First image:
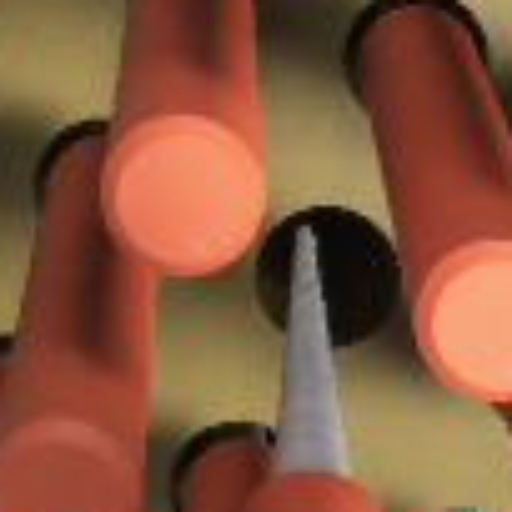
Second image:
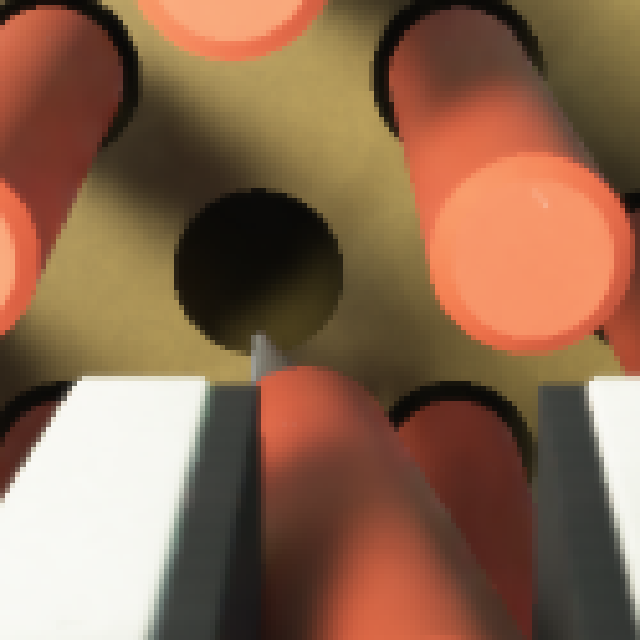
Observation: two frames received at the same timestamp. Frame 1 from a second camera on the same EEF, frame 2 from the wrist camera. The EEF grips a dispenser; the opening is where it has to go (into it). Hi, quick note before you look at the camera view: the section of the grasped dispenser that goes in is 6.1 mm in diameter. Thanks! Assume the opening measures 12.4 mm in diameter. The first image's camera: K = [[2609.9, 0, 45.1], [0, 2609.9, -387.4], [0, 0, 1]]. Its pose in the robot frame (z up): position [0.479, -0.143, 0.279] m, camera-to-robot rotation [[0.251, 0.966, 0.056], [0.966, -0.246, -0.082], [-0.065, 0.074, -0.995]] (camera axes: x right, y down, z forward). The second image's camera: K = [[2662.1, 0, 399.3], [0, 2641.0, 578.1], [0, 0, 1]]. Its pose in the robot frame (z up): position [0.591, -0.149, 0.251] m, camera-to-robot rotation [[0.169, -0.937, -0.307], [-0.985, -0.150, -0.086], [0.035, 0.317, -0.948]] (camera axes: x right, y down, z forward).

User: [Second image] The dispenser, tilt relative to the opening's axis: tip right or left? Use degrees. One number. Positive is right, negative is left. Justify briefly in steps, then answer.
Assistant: Tip at (260, 341)
50 mm back along its center line: (309, 462)
If it were straight, that would be at (247, 551)
The difference has a component of 63.6 px right
At about 18.39 px/mm, that's 63.6 / 18.39 = 3.5 mm
Its rear end leans asin(3.5 / 50) = 4° that way, so its tip points left
Answer: -4
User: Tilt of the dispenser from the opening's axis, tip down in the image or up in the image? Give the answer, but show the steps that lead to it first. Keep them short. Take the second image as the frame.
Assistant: Tip at (260, 341)
50 mm back along its center line: (309, 462)
If it were straight, that would be at (247, 551)
The difference has a component of 86.5 px up in the image
At about 17.44 px/mm, that's 86.5 / 17.44 = 5.0 mm
Its rear end leans asin(5.0 / 50) = 6° that way, so its tip points down in the image
Answer: down
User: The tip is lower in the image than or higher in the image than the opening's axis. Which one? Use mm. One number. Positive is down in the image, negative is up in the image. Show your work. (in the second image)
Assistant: Tip at (260, 341), opening at (258, 273)
Gap along the axis ≈ 1.7 mm
Pushed straight in, it lands at (261, 336)
Its miss has a component of 63.1 px down in the image
Scale that way ≈ 13.38 px/mm
Offset = 63.1 / 13.38 = 4.7 mm
Answer: 4.7
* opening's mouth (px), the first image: (327, 277)
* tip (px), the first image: (304, 233)
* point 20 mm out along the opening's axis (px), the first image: (338, 361)
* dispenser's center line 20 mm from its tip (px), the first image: (307, 344)
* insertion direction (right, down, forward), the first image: [0.07, -0.07, 1.00]
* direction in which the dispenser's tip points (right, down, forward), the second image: [-0.10, -0.22, 0.97]
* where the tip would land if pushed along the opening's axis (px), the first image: (303, 227)
